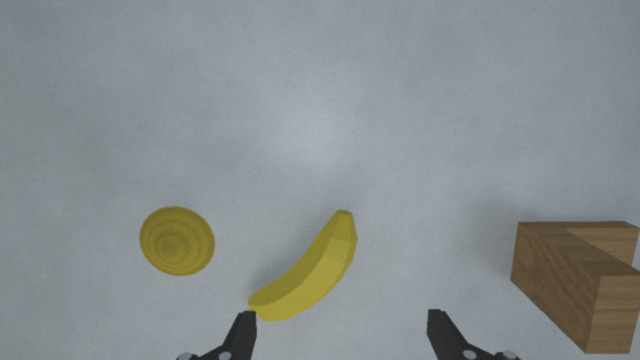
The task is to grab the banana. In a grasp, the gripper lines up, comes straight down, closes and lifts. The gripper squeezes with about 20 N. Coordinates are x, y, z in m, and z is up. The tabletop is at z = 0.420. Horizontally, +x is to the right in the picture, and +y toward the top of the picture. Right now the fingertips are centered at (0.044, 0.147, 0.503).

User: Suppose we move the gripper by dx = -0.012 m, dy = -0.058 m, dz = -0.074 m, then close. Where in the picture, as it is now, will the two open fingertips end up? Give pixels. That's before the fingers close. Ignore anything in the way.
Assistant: (261, 327) and (373, 326)

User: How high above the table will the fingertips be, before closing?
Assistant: 0.009 m

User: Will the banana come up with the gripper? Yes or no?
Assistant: No

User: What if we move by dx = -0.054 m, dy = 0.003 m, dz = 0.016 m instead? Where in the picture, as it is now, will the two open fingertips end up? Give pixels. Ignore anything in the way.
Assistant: (121, 340) and (310, 338)

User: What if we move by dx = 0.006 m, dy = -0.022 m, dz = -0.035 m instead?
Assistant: (279, 317) and (416, 316)

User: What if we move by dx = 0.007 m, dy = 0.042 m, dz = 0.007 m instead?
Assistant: (266, 245) and (455, 243)

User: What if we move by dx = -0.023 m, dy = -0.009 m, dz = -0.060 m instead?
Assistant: (238, 275) and (362, 274)
